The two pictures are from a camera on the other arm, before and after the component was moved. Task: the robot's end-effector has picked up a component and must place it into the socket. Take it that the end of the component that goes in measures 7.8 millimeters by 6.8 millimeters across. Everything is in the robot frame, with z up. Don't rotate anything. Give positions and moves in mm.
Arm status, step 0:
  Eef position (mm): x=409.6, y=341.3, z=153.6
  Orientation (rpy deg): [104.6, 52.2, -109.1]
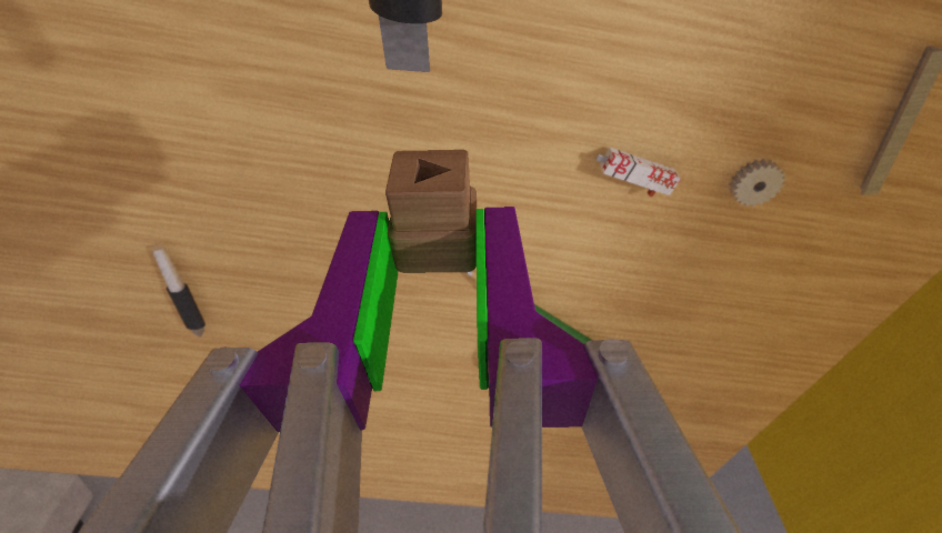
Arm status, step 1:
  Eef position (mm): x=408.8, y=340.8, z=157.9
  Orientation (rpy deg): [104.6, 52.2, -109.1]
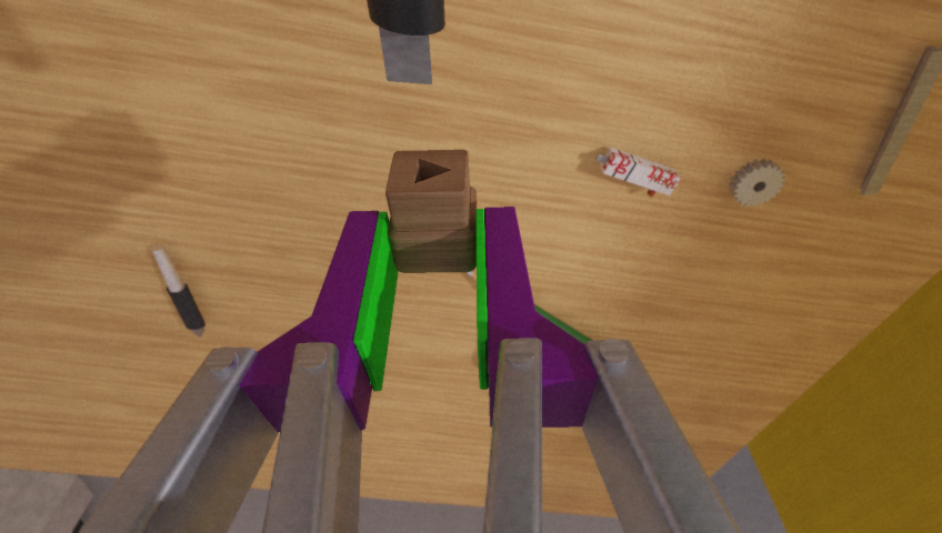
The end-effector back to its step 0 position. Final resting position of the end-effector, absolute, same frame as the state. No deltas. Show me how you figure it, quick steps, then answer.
Now at x=408.8, y=340.8, z=157.9
Move by x=0.8, y=0.5, z=-4.3
x: 408.8 + 0.8 = 409.6
y: 340.8 + 0.5 = 341.3
z: 157.9 - 4.3 = 153.6
So: x=409.6, y=341.3, z=153.6
